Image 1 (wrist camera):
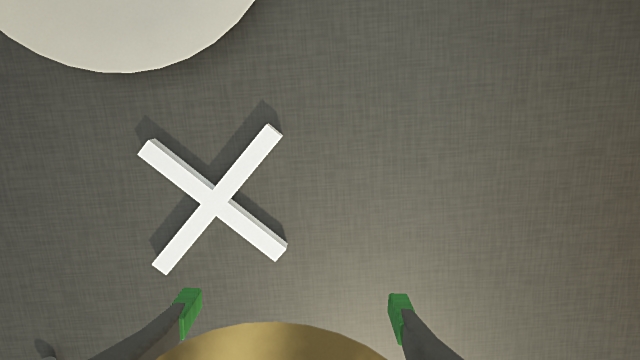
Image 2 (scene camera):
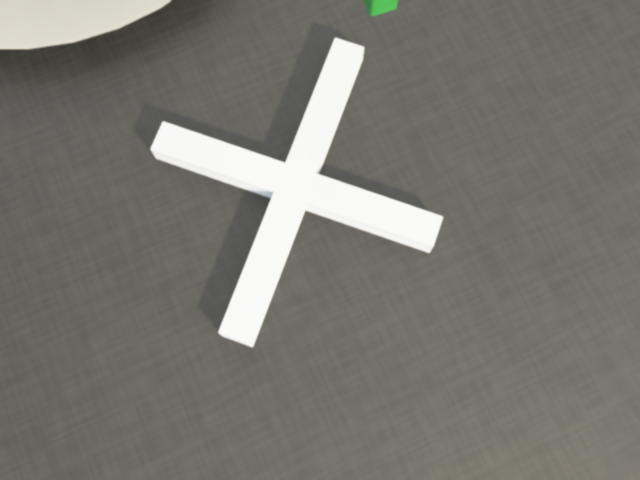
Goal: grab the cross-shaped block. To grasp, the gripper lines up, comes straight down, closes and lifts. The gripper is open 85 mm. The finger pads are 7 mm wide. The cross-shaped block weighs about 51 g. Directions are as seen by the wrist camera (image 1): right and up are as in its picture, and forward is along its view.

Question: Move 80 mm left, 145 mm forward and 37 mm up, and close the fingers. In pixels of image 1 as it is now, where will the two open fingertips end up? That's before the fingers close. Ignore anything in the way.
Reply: [163, 199] and [263, 202]

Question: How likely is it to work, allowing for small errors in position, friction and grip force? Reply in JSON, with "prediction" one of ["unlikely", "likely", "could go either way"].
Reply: {"prediction": "likely"}
